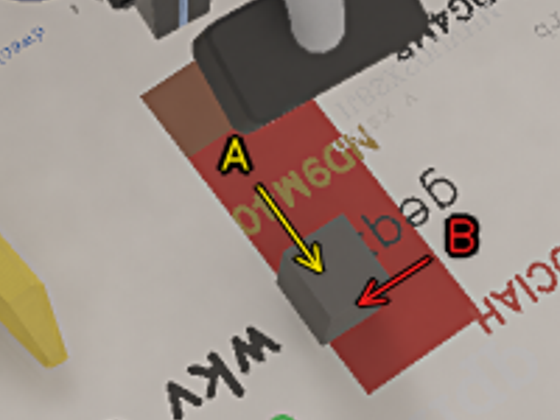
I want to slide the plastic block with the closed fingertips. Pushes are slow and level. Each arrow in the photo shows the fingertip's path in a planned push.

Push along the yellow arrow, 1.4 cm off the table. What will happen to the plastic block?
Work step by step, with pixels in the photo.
The push goes from (259, 187) to (319, 270).
In the photo, it goes mostly down.
The center of mass is at (332, 281). Projected to the push's height, it's at (331, 285).
The push's line passes through the center of mass.
Pushing down, through the center of mass, slides it with almost no turn.
Answer: It slides along with almost no turn.
